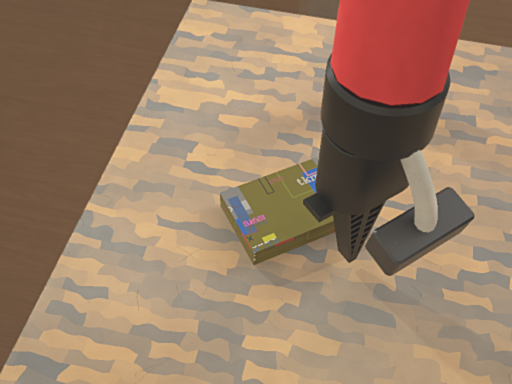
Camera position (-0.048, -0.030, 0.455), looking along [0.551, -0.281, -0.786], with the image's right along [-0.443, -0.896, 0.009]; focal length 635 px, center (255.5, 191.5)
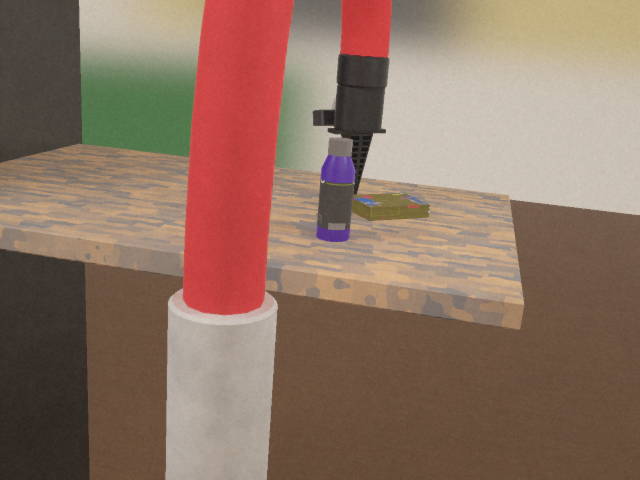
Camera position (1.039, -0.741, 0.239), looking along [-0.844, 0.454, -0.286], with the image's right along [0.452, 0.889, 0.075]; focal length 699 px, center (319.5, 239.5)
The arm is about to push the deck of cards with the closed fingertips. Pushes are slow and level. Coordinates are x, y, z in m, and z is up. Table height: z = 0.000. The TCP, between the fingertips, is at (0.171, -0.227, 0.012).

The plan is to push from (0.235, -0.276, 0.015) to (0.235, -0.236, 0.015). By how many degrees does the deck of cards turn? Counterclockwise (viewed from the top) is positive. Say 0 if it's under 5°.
0
